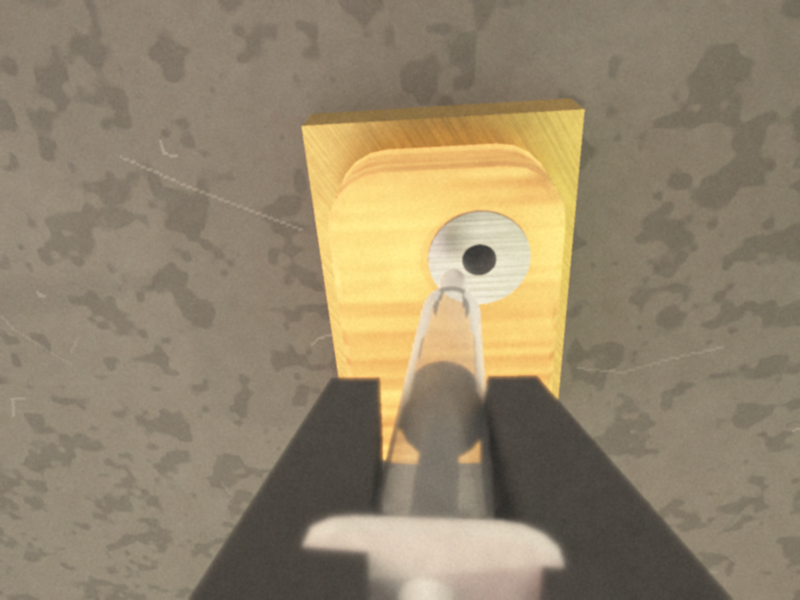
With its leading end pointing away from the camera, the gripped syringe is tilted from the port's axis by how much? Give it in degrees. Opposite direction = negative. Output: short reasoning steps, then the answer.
Leading end at (453,281)
50 mm back along its center line: (442,416)
If it were straight, that would be at (473,497)
The difference has a component of 75.3 px nearer to the camera
At about 7.12 px/mm, that's 75.3 / 7.12 = 10.6 mm
Its rear end leans asin(10.6 / 50) = 12° that way, so its leading end points further from the camera
=> 12

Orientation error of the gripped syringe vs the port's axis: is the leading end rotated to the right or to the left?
Right
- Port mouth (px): (479,260)
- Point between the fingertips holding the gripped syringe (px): (432,412)
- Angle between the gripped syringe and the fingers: 19°
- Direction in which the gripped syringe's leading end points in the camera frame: [0.11, -0.30, 0.95]
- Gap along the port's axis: 7.6 mm
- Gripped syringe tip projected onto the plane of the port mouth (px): (452,263)
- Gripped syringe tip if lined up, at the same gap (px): (482,277)
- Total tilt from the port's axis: 12°
